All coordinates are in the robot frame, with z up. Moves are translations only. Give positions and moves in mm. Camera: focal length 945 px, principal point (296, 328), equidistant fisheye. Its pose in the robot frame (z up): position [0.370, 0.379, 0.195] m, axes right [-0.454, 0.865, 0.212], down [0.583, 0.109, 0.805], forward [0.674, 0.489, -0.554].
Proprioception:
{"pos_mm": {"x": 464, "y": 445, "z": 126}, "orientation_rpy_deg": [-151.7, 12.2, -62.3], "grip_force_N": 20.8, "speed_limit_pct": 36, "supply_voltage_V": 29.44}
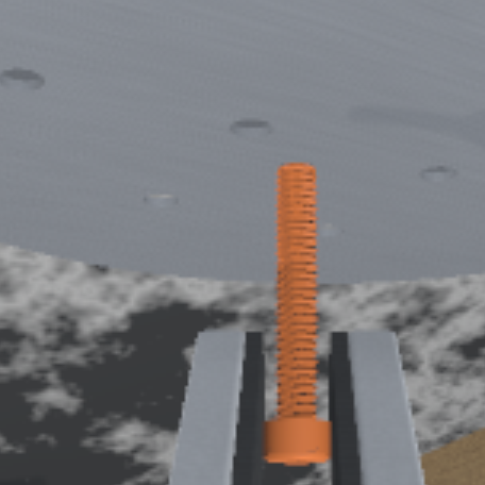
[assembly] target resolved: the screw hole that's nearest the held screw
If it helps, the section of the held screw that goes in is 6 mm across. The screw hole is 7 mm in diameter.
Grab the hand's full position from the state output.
{"x": 464, "y": 445, "z": 126}

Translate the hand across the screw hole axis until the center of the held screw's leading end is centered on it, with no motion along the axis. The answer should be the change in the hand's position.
{"x": 9, "y": -2, "z": -4}
